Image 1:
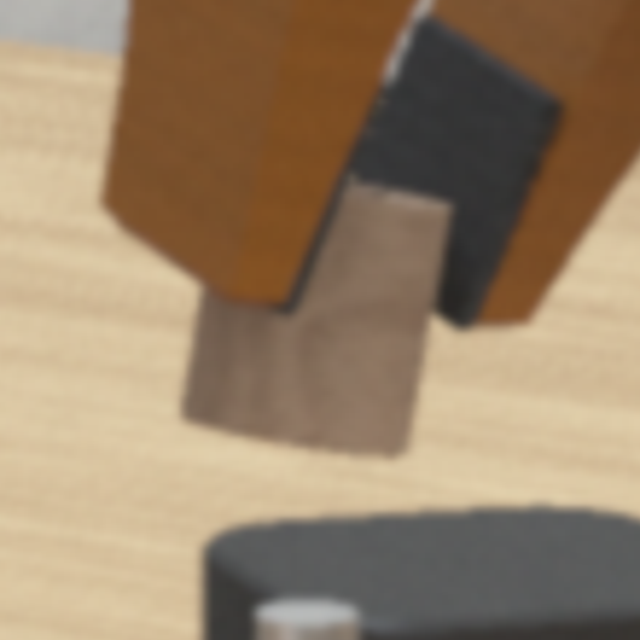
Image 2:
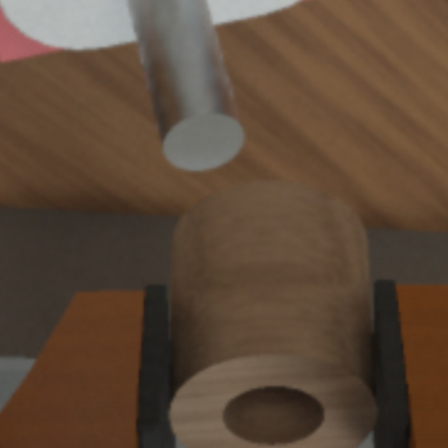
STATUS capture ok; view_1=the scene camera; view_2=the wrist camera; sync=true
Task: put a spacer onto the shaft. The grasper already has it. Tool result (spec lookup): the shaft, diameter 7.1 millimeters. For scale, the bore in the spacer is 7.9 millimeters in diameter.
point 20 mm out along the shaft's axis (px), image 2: [251, 325]

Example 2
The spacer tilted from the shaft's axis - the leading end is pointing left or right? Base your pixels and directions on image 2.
right

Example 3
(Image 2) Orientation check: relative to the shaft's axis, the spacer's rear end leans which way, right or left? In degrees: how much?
left, 10.7°
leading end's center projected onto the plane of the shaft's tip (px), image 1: [289, 622]
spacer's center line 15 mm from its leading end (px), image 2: [273, 391]
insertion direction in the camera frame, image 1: [-0.02, 0.99, 0.15]
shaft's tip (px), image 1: [307, 613]
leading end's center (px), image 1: [292, 437]

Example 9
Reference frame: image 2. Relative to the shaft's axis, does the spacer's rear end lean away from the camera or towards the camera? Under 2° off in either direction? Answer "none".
towards

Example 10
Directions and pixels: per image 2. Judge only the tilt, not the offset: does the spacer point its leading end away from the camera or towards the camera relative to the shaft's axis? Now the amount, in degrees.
away, 2.9°
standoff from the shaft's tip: 13 mm
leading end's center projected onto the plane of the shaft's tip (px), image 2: [237, 126]
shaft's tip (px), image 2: [203, 142]

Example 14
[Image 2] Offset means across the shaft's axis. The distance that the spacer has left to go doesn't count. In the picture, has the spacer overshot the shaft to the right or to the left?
It has overshot to the right.

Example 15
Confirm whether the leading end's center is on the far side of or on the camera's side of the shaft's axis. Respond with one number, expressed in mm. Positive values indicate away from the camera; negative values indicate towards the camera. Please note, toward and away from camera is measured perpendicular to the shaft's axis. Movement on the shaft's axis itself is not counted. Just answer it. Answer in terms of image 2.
-1
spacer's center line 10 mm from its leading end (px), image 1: [317, 293]
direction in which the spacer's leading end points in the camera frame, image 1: [-0.17, 0.99, 0.02]
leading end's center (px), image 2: [269, 242]

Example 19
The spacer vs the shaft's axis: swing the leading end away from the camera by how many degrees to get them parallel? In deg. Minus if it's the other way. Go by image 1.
6.9
